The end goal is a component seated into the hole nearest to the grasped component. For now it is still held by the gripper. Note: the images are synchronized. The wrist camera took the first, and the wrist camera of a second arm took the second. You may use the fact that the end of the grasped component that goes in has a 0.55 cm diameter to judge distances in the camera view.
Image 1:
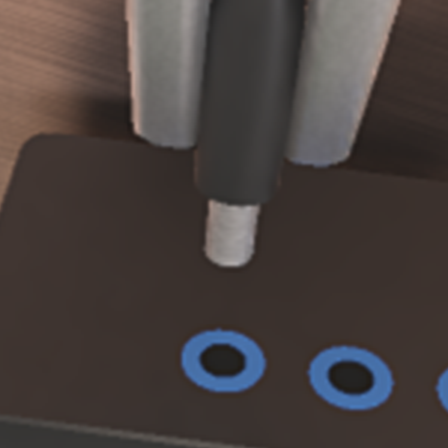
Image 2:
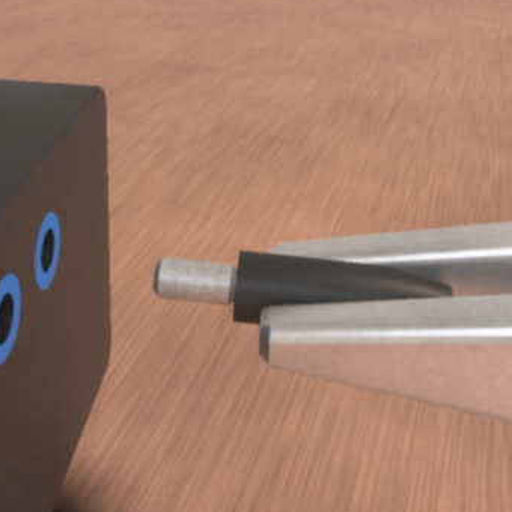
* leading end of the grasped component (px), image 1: (227,255)
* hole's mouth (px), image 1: (222,360)
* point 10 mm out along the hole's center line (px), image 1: (231,303)
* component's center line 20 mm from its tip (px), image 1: (245,110)
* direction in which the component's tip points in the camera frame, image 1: [-0.06, 0.68, 0.73]
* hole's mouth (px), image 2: (47,250)
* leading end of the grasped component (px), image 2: (155,276)
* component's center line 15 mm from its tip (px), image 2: (266,289)
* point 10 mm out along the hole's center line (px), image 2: (120,257)
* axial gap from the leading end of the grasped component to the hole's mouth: 15 mm
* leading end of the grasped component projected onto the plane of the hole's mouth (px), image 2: (51,267)
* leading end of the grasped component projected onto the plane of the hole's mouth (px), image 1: (216,340)
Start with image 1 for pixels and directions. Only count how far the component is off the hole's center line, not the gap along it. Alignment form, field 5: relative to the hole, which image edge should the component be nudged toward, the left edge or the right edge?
Right edge
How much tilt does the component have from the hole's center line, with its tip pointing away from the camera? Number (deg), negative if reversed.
-1
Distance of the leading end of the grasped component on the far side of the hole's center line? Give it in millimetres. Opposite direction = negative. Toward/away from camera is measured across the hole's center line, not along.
3
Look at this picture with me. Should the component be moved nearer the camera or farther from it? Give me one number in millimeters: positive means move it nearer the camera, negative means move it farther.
+3 mm
